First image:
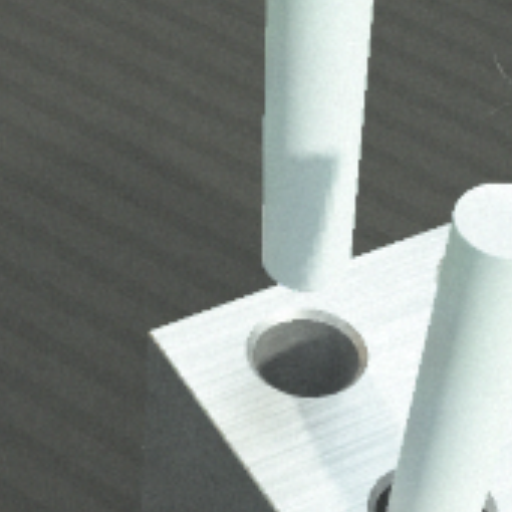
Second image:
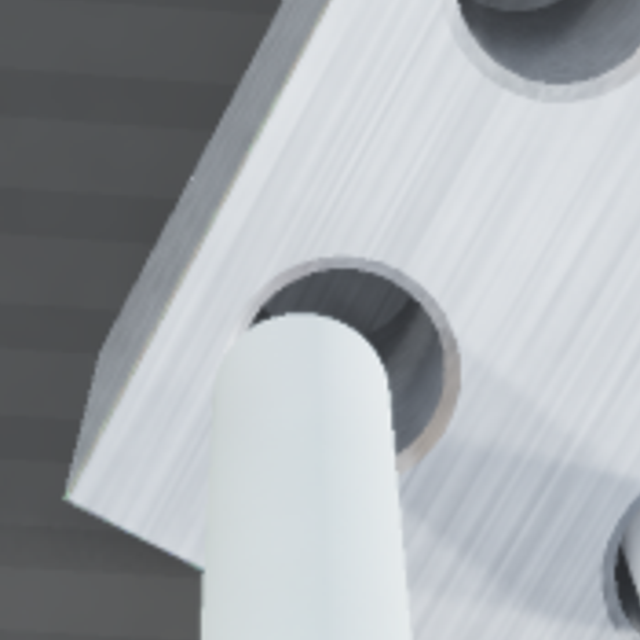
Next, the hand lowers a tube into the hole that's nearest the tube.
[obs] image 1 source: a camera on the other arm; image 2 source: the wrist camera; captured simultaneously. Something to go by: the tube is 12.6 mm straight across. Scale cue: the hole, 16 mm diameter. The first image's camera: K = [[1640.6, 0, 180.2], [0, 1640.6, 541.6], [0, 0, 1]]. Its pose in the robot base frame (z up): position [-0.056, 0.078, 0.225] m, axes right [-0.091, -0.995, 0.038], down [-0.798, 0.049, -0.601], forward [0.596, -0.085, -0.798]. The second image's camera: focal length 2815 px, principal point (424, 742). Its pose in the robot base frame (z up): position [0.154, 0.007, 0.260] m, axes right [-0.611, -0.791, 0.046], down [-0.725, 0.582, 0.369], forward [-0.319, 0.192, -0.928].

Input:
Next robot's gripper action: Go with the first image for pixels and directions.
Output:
Tilt the tube's rear end 3° right and 7° away from the camera, pivoting on its tip. Move the tube 2.0 mm right and 3.6 mm toward the camera. Then slide it straight in.
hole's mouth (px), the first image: (306, 352)
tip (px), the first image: (306, 261)
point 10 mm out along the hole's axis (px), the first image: (313, 303)
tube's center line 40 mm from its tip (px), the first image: (317, 44)
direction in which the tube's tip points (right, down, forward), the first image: [0.03, 0.51, 0.86]
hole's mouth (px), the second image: (342, 374)
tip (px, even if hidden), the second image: (300, 392)
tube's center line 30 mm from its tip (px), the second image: (304, 575)
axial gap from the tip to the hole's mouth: 14.6 mm
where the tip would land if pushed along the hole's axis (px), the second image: (299, 343)
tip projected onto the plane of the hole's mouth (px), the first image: (296, 333)

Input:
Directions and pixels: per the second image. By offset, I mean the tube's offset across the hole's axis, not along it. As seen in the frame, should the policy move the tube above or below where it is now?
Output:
Below
